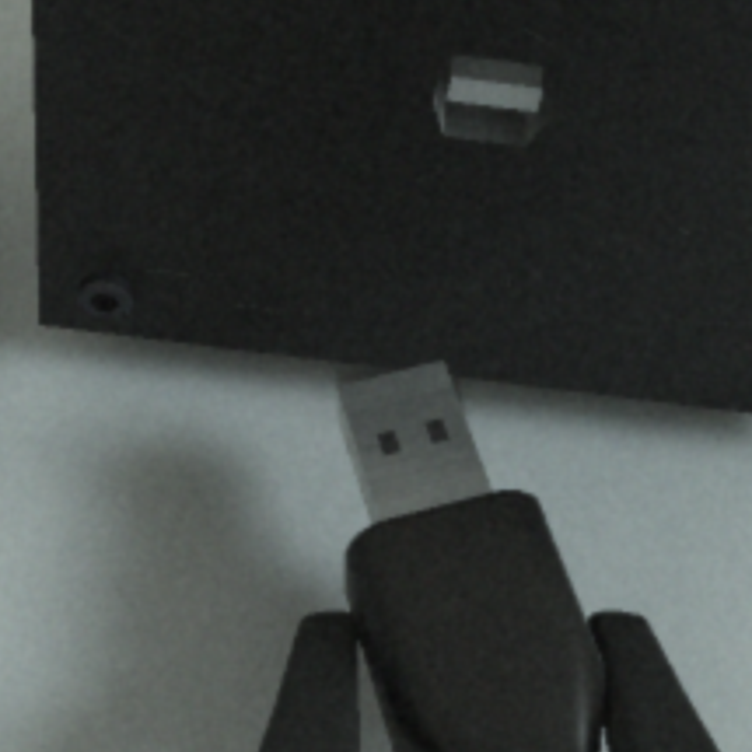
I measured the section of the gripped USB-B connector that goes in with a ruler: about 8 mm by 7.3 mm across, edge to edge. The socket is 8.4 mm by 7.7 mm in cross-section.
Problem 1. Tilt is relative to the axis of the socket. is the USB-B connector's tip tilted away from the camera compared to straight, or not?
no
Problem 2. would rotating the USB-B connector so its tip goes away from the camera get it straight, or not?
yes
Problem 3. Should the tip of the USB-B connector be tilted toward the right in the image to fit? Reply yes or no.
yes
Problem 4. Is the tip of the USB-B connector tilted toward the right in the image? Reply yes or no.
no
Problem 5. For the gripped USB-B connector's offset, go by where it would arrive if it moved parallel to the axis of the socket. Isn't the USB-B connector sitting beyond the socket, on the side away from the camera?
Yes
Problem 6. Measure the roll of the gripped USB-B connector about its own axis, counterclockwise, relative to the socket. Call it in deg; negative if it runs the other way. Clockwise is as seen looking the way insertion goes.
7.2
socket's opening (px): (494, 102)
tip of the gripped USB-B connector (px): (388, 398)
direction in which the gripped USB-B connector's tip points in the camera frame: [-0.27, -0.73, 0.62]
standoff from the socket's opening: 10.5 mm
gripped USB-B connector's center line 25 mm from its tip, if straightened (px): (369, 716)
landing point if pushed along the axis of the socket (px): (395, 289)
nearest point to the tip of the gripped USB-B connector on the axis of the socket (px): (493, 212)
